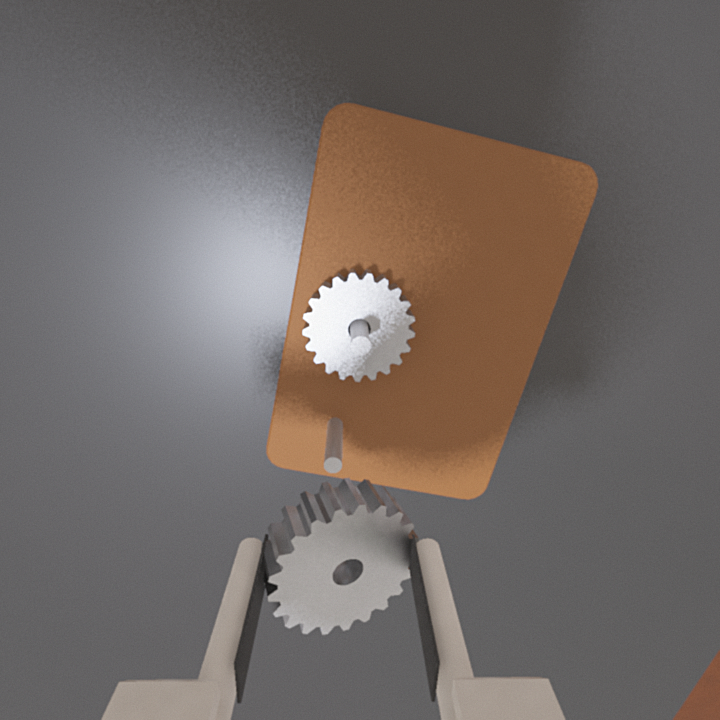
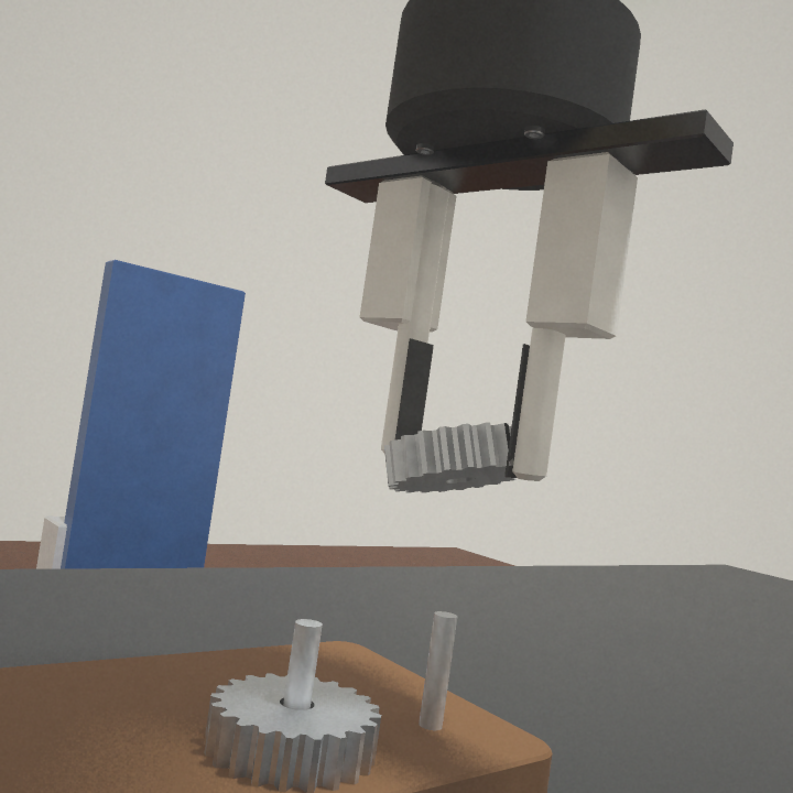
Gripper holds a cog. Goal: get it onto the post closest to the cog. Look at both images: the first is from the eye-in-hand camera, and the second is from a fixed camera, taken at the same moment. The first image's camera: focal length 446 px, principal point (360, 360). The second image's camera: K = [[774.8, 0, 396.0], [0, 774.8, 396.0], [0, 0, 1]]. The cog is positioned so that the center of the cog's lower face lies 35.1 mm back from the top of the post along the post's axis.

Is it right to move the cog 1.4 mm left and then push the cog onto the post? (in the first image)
Not yet. Tilt the cog's back end 19 degrees left, pivoting on its leading end. Then make that move, and slide it straight on.
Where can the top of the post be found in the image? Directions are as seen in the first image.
(332, 465)
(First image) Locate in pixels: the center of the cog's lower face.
(334, 541)
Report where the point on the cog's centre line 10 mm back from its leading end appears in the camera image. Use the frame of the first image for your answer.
(347, 570)
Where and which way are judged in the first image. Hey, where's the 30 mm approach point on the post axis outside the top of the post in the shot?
(329, 527)
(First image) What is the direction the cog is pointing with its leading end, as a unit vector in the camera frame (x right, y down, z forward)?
[-0.35, -0.34, 0.87]
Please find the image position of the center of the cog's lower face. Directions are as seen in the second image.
(460, 480)
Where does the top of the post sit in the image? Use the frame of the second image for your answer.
(445, 614)
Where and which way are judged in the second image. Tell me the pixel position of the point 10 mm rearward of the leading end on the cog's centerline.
(455, 443)
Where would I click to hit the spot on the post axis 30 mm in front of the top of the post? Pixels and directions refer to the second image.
(461, 500)
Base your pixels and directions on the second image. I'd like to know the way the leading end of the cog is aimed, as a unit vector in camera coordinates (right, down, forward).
[0.10, 0.96, -0.26]
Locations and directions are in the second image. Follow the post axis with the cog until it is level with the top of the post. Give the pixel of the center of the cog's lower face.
(441, 613)
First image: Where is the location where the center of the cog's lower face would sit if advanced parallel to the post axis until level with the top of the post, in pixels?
(337, 465)
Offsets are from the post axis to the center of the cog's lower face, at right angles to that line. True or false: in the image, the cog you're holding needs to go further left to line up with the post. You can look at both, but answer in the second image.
False
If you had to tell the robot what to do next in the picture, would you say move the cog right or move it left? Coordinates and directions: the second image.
I'd say move it right.
